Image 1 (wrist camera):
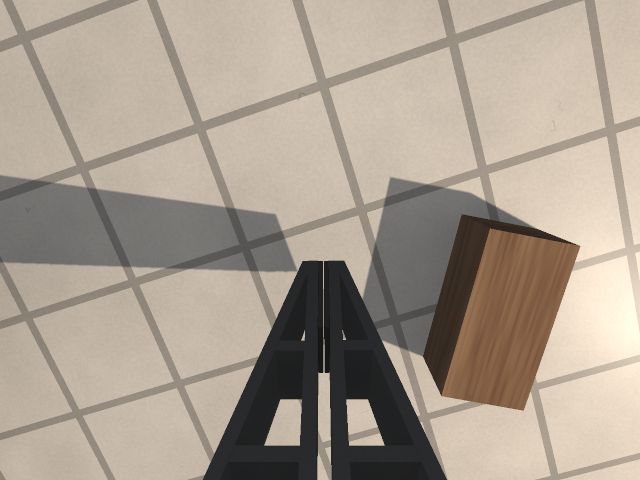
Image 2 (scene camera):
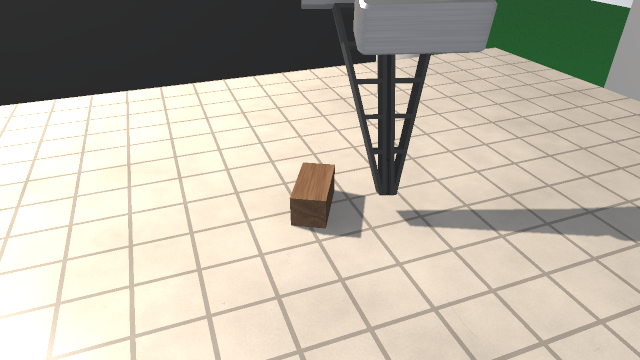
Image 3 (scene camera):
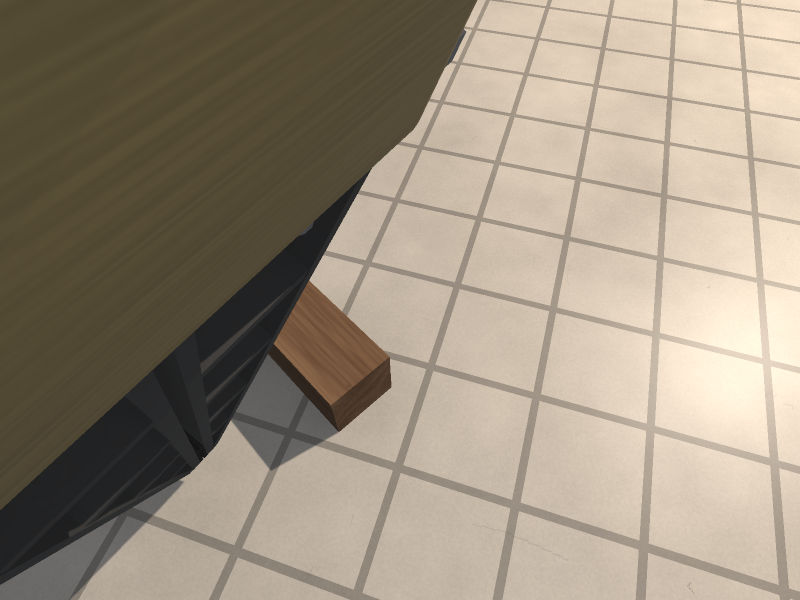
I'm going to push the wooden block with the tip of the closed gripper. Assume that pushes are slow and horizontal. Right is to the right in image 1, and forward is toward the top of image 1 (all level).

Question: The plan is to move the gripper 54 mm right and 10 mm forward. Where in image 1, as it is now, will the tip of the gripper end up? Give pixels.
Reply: [527, 248]

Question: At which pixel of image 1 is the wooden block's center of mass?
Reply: [491, 308]

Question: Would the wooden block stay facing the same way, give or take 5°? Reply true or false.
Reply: false
